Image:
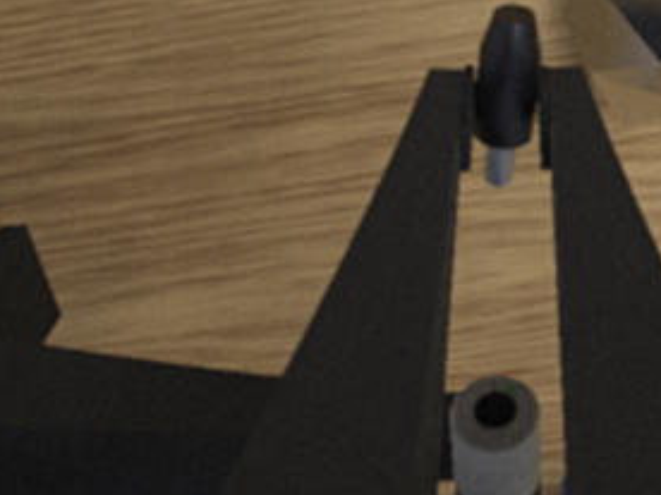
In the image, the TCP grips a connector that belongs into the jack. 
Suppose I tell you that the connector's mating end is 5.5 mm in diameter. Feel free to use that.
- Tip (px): (497, 180)
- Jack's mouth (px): (495, 410)
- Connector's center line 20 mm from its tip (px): (507, 89)
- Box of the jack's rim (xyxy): [472, 391, 517, 429]
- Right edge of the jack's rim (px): (517, 408)
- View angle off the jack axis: 39.7 degrees
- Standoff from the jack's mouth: 0.4 mm
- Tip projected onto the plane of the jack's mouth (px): (497, 182)
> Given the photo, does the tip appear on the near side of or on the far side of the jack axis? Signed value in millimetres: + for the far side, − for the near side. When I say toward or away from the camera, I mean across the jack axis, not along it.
49.1
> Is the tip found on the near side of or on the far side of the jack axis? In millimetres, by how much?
49.1 mm to the far side
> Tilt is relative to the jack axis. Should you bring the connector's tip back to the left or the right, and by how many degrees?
The right, 6.2°
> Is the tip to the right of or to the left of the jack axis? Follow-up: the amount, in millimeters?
1.7 mm right
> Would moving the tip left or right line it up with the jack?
Left
